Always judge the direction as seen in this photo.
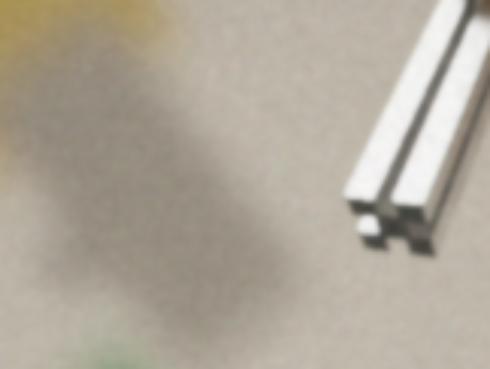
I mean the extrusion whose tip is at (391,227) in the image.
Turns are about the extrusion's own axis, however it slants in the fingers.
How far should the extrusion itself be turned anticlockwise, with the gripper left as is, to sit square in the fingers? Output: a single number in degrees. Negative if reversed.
-14
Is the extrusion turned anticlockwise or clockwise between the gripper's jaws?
Anticlockwise
